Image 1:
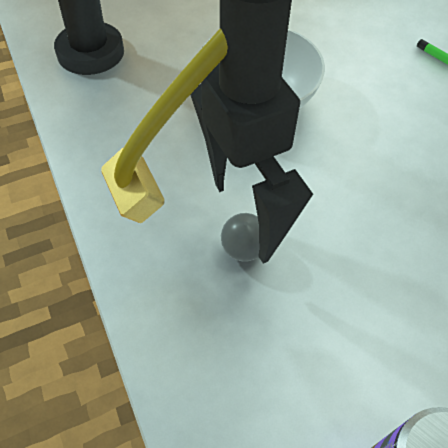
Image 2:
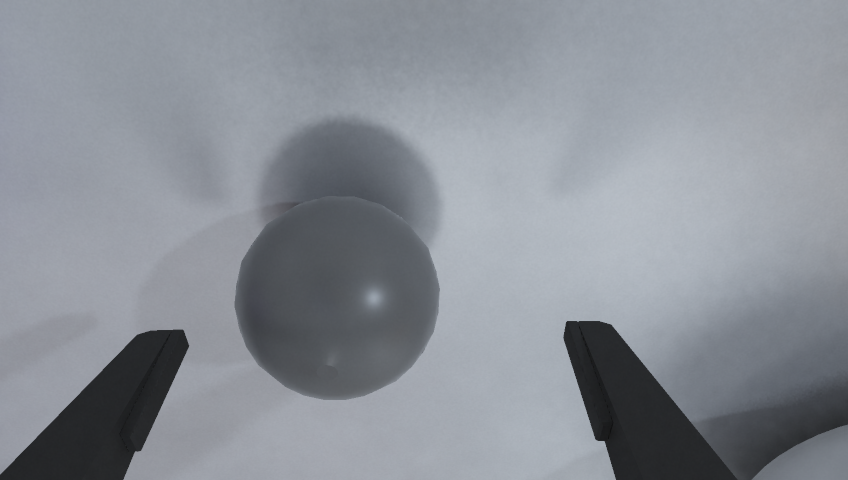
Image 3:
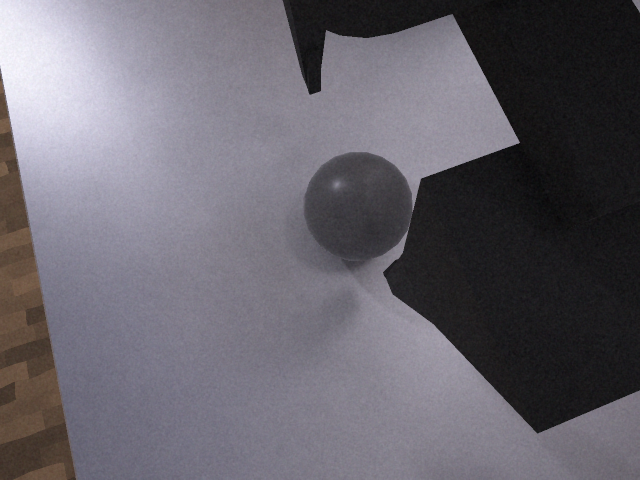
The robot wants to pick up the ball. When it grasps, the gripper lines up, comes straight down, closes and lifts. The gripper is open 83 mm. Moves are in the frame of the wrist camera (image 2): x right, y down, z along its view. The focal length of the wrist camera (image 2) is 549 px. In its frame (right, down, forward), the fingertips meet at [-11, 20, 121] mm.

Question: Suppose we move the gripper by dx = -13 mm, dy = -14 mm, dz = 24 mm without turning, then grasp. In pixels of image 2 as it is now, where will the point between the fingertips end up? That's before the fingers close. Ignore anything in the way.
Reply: [336, 264]

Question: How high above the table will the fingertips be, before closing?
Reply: 9 mm

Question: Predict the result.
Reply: It's held firmly, and lifts cleanly.

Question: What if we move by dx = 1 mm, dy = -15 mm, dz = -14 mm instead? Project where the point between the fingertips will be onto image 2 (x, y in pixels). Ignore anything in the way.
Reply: [376, 268]

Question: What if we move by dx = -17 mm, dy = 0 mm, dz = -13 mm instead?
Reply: [283, 343]

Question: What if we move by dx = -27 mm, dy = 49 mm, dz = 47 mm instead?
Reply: [302, 465]
